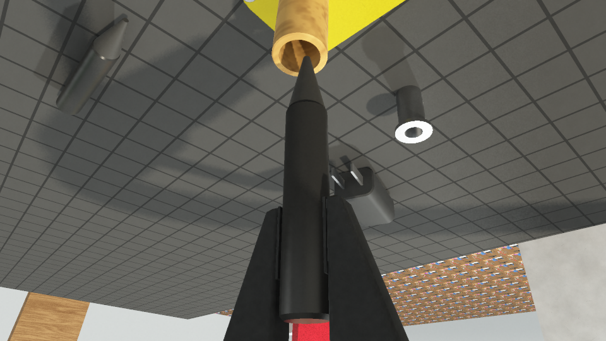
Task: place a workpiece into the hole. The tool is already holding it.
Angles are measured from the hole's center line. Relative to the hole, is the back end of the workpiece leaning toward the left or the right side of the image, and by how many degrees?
Toward the right side, 3 degrees
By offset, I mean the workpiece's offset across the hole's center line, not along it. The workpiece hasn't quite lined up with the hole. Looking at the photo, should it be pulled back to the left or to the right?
It should be pulled back to the left.
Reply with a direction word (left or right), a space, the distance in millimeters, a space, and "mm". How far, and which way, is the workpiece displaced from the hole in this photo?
right 2.2 mm
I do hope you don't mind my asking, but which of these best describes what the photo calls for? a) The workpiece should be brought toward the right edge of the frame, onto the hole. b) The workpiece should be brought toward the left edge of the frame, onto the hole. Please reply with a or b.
b
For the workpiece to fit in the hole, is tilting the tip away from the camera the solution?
Yes
